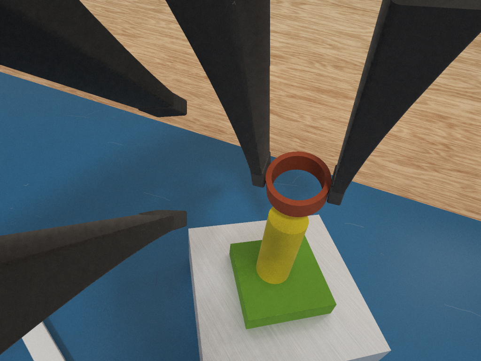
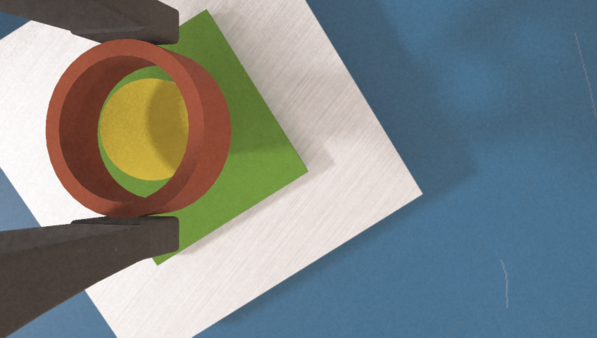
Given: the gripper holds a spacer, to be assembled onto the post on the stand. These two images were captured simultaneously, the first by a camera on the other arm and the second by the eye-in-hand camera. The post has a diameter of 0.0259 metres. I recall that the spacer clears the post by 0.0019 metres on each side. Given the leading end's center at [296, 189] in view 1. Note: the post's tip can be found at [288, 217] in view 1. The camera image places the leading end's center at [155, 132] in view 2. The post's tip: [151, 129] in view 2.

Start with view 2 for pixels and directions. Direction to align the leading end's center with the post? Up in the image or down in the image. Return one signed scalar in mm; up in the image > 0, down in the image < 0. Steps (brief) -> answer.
Leading end at [155, 132], post at [151, 129]
Gap along the axis ≈ 20.5 mm
Pushed straight on, it lands at [170, 128]
Its miss has a component of 1.3 px up in the image
Scale that way ≈ 3.95 px/mm
Offset = 1.3 / 3.95 = 0.3 mm
Answer: -0.3

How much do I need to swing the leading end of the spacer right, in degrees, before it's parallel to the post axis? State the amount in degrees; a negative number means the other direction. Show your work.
Leading end at [155, 132]
10 mm back along its center line: [132, 129]
If it were straight, that would be at [147, 134]
The difference has a component of 15.3 px left
At about 4.84 px/mm, that's 15.3 / 4.84 = 3.2 mm
Its tail end leans asin(3.2 / 10) = 19° that way, so its leading end points right
Answer: -19

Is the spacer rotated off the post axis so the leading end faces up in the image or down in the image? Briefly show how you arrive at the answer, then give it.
Leading end at [155, 132]
10 mm back along its center line: [132, 129]
If it were straight, that would be at [147, 134]
The difference has a component of 4.7 px up in the image
At about 4.8 px/mm, that's 4.7 / 4.8 = 1.0 mm
Its tail end leans asin(1.0 / 10) = 6° that way, so its leading end points down in the image
Answer: Down

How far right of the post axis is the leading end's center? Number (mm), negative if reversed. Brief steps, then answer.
Leading end at [155, 132], post at [151, 129]
Gap along the axis ≈ 20.5 mm
Pushed straight on, it lands at [170, 128]
Its miss has a component of 18.5 px right
Scale that way ≈ 3.97 px/mm
Offset = 18.5 / 3.97 = 4.7 mm
Answer: 4.7
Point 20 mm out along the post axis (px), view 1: [295, 195]
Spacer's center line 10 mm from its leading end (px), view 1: [297, 181]
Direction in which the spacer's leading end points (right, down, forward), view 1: [0.11, 0.53, 0.84]
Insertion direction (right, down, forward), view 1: [-0.10, 0.74, 0.67]
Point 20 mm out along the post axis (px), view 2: [135, 133]
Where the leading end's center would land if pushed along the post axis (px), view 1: [289, 212]
